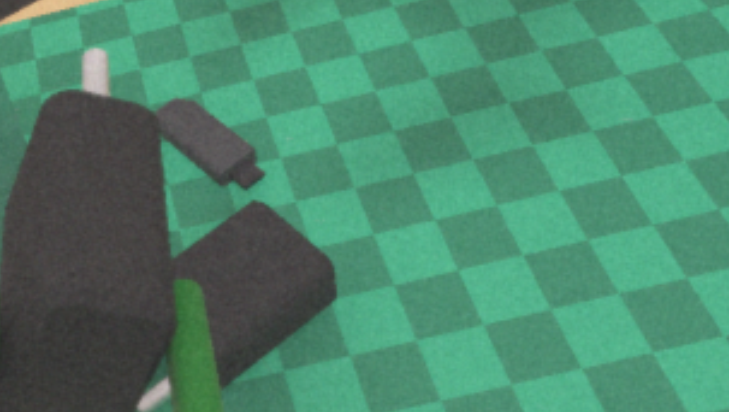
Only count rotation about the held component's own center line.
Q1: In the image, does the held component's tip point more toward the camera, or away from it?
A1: away
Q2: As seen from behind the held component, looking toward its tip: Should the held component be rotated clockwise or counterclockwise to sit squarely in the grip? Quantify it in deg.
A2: counterclockwise, 16.7 deg
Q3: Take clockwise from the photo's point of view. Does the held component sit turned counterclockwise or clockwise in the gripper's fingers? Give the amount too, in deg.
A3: clockwise, 16.7 deg
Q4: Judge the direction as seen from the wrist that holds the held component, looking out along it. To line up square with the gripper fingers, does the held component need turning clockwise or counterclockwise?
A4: counterclockwise
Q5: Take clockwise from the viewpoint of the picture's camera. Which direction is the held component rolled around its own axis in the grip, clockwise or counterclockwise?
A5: clockwise
